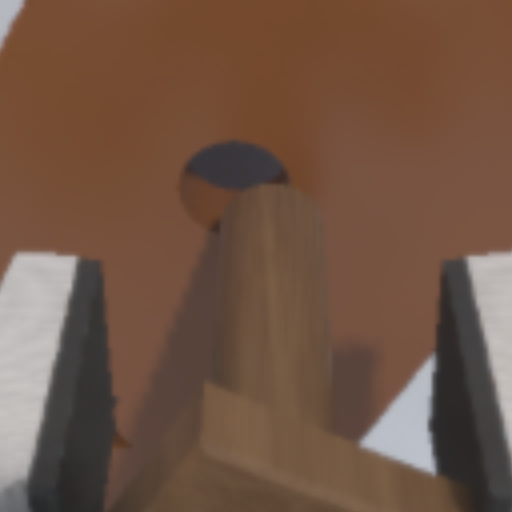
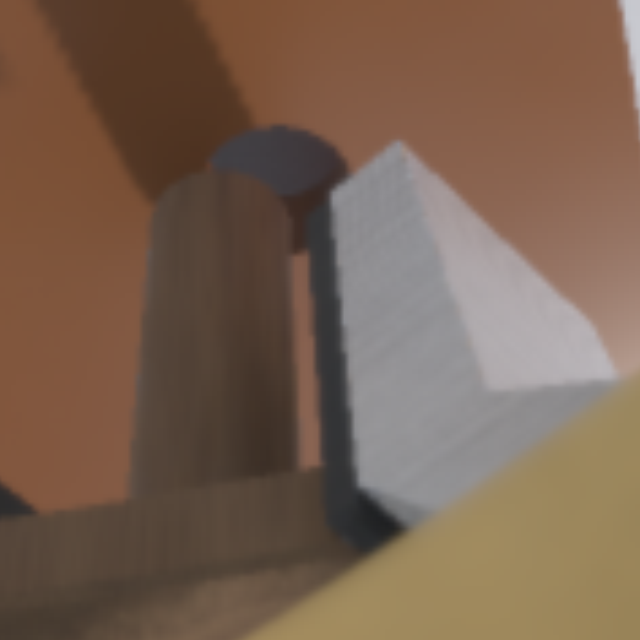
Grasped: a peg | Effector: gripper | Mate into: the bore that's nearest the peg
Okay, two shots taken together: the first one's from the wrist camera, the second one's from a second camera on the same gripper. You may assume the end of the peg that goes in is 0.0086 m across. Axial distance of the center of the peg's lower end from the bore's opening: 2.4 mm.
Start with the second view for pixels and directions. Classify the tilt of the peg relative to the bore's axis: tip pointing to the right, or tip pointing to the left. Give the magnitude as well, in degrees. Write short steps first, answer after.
Tip at (220, 224)
30 mm back along its center line: (214, 549)
If it were straight, that would be at (214, 549)
The difference has a component of 0.0 px to the right
At about 21.26 px/mm, that's 0.0 / 21.26 = 0.0 mm
Its back end leans asin(0.0 / 30) = 0° that way
Answer: 0°
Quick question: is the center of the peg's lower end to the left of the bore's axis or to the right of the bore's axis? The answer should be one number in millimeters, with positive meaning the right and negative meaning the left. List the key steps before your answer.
Tip at (220, 224), bore at (277, 193)
Gap along the axis ≈ 2.4 mm
Pushed straight in, it lands at (220, 204)
Its miss has a component of 57.0 px to the left
Scale that way ≈ 15.95 px/mm
Offset = 57.0 / 15.95 = 3.6 mm
Answer: -3.6
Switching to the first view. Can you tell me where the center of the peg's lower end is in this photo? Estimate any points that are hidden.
(271, 222)
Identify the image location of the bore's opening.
(234, 189)
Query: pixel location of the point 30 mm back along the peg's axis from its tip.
(271, 465)
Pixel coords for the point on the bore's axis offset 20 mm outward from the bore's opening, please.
(227, 330)
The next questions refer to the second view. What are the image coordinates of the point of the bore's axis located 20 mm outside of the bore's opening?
(284, 382)
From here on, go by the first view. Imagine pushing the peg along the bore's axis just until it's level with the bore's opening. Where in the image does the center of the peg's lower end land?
(271, 207)
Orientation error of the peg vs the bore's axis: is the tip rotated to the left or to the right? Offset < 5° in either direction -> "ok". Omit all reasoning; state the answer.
ok
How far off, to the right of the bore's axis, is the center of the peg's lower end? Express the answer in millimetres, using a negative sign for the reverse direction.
3.2
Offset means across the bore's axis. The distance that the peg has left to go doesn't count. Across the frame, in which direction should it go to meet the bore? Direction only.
left
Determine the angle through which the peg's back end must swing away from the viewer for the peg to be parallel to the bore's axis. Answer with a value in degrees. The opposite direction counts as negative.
0
